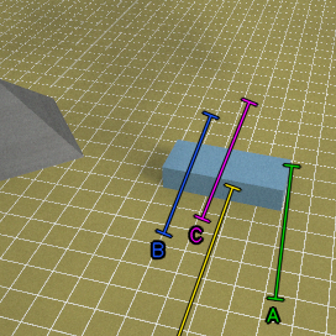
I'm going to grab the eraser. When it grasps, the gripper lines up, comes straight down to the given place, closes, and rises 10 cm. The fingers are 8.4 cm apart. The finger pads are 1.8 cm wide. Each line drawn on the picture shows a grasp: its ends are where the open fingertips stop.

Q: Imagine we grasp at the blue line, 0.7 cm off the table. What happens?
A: It's held firmly, and lifts cleanly.
